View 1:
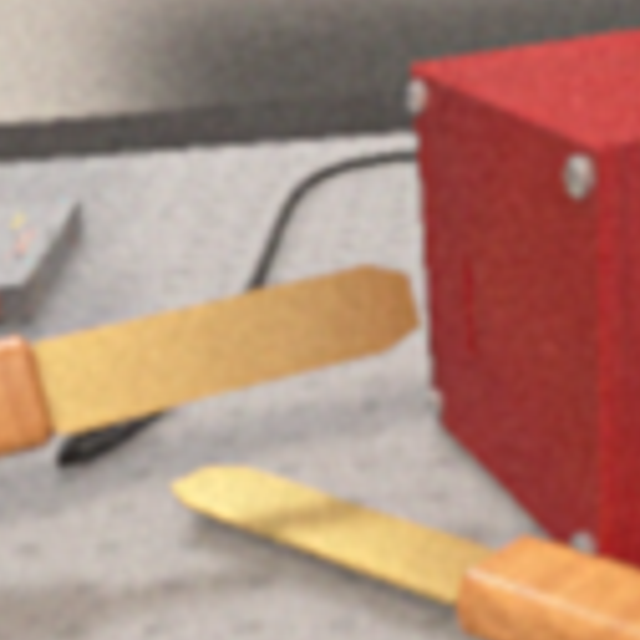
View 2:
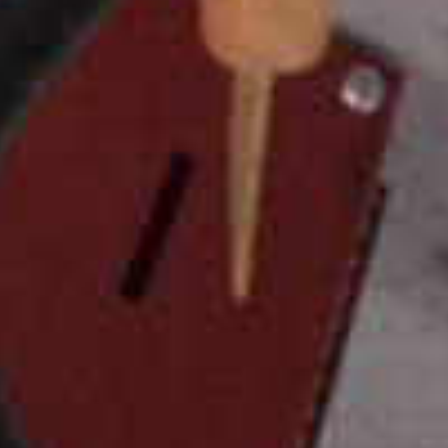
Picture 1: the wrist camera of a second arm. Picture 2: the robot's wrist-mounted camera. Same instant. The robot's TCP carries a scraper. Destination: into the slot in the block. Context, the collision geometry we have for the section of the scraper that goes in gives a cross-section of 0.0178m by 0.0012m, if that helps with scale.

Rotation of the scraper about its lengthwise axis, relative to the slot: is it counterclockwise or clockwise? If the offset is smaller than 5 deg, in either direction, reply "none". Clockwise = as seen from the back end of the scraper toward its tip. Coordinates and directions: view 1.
counterclockwise
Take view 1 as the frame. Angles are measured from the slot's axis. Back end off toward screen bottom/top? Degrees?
Toward screen bottom, 3°
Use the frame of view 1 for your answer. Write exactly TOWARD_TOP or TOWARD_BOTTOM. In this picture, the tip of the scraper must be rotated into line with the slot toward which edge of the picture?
TOWARD_BOTTOM
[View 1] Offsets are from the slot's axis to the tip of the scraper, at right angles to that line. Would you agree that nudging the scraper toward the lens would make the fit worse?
No
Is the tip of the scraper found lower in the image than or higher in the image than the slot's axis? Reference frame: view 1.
higher
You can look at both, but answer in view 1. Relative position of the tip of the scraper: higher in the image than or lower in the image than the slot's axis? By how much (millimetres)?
3 mm higher
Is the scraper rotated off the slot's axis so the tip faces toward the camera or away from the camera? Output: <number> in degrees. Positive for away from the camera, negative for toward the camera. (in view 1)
-1
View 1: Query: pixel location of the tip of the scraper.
[415, 298]
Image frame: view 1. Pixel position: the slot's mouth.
[469, 304]
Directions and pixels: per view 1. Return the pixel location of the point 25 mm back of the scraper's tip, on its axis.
[294, 328]
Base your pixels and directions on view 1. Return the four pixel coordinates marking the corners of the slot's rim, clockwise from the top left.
[463, 250], [470, 255], [474, 356], [467, 351]
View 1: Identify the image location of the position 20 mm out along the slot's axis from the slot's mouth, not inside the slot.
[369, 322]
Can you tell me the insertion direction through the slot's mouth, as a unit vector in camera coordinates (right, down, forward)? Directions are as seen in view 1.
[0.96, -0.20, 0.19]
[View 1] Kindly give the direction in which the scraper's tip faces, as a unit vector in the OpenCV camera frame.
[0.95, -0.25, 0.17]
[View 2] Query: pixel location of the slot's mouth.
[158, 223]
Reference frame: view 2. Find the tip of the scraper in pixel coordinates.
[234, 239]
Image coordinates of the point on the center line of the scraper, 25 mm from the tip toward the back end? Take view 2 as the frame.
[241, 166]
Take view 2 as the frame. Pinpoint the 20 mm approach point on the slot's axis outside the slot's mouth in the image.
[155, 177]
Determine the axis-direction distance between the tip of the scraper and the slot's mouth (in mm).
7
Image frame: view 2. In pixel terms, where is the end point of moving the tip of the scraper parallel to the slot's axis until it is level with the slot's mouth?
[233, 254]
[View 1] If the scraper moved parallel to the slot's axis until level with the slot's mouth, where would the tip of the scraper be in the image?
[448, 292]
